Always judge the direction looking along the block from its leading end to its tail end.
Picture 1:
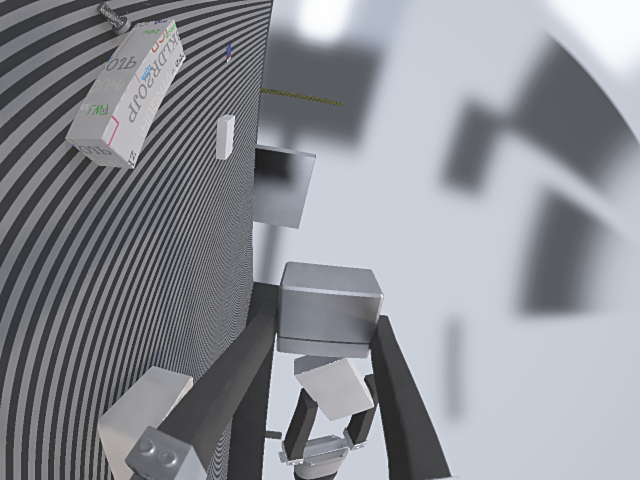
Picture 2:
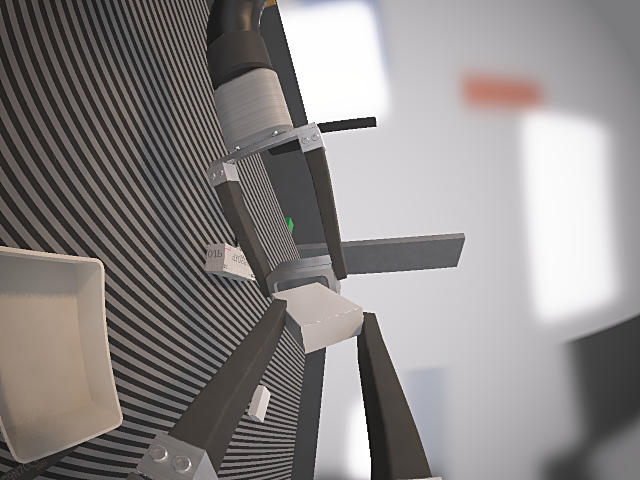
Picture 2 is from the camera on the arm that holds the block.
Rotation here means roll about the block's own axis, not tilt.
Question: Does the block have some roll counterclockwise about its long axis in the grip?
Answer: no
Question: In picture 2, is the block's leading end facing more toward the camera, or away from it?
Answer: away
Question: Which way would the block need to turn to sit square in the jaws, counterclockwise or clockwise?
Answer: counterclockwise
